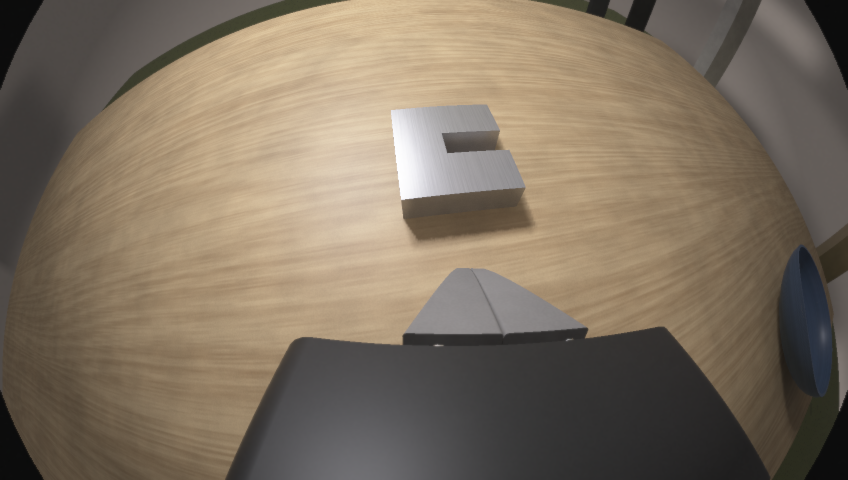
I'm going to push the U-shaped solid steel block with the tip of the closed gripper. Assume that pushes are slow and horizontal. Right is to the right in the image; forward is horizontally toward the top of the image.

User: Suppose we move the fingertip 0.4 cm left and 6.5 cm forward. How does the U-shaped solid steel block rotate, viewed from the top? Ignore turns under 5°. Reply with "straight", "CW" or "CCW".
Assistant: straight

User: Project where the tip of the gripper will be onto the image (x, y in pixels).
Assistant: [453, 172]

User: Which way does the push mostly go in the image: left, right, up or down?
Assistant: up

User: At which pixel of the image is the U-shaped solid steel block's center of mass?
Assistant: [447, 153]

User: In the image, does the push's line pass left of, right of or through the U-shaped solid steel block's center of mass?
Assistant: Through it

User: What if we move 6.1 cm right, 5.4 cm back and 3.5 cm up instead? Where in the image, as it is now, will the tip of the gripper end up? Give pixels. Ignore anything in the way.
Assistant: [642, 371]
